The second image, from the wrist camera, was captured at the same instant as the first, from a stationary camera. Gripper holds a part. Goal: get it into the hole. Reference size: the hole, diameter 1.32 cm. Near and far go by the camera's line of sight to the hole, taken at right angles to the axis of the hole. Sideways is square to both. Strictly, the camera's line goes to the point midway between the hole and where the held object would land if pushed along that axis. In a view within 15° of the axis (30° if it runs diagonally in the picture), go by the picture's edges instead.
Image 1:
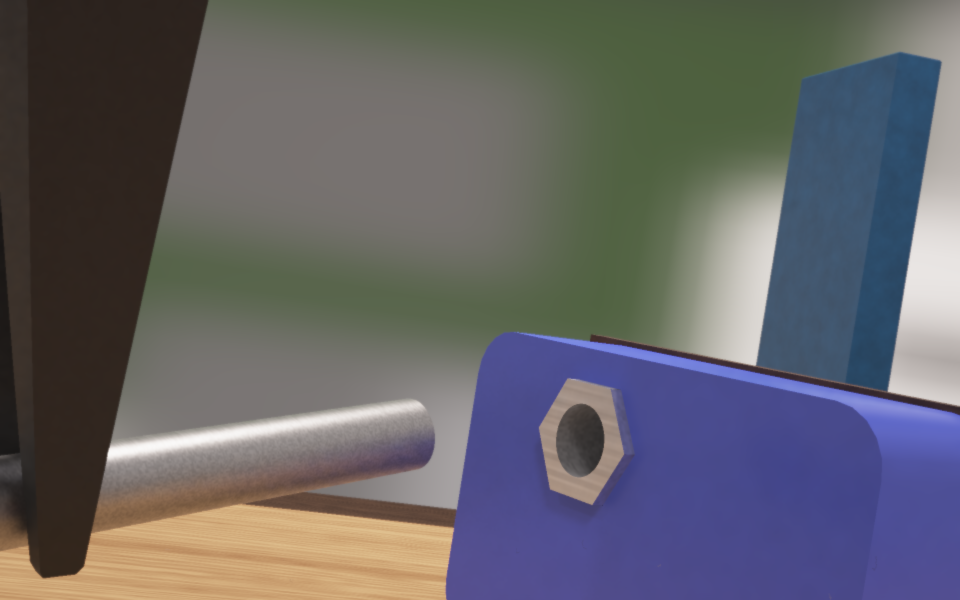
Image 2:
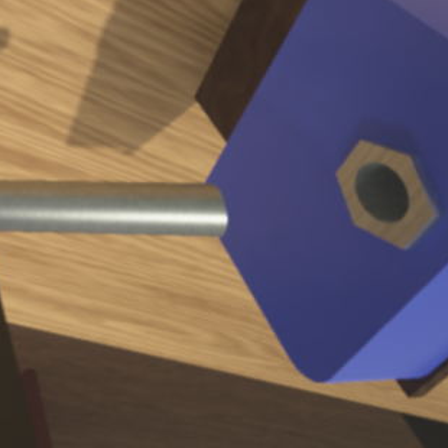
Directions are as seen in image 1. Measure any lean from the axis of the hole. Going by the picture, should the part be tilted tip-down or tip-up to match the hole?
tip-down
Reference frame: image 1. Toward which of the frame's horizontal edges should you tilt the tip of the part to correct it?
Toward the bottom edge
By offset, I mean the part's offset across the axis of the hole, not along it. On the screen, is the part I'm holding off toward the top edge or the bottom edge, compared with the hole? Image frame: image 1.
bottom
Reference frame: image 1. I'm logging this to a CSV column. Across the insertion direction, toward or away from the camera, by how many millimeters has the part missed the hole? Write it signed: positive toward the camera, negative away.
5.8
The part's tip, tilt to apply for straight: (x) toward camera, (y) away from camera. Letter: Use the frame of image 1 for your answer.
x
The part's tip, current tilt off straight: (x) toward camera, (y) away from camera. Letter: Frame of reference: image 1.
y
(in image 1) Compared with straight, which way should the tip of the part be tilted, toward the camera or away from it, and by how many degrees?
Toward the camera, 8°
